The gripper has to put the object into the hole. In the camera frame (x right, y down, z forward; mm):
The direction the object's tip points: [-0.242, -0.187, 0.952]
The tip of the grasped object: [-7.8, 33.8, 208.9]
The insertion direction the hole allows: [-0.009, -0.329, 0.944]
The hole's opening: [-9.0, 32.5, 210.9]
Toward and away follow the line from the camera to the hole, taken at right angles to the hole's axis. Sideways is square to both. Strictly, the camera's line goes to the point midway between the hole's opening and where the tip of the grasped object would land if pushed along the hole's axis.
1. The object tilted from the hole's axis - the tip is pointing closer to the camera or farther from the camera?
farther

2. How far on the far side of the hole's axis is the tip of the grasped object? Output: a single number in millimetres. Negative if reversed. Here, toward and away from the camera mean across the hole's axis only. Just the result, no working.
0

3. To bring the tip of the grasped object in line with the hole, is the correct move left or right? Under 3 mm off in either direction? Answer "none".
none

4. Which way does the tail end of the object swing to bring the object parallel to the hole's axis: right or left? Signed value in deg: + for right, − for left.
-13.0
